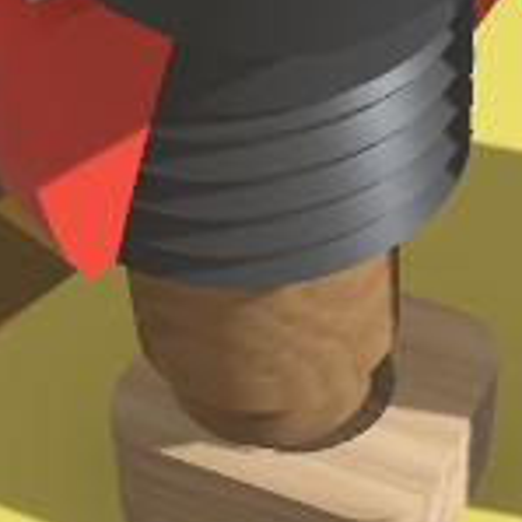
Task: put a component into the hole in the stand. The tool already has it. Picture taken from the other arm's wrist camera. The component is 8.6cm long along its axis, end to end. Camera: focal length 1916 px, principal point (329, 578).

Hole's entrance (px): (289, 375)
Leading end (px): (273, 372)
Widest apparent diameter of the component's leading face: 194 px
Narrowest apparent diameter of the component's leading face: 145 px
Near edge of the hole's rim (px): (290, 454)
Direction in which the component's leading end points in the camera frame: [0.04, 0.58, 0.82]
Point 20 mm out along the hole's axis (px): (289, 278)
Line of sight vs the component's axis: 41.6°
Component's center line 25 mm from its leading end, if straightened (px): (271, 248)
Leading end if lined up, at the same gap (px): (289, 368)
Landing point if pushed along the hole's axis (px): (273, 380)

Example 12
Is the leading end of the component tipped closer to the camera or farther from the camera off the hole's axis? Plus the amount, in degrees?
2.9° farther

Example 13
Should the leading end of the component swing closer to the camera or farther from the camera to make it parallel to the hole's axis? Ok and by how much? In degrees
2.9° closer
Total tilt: 4.1°
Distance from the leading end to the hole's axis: 2.7 mm
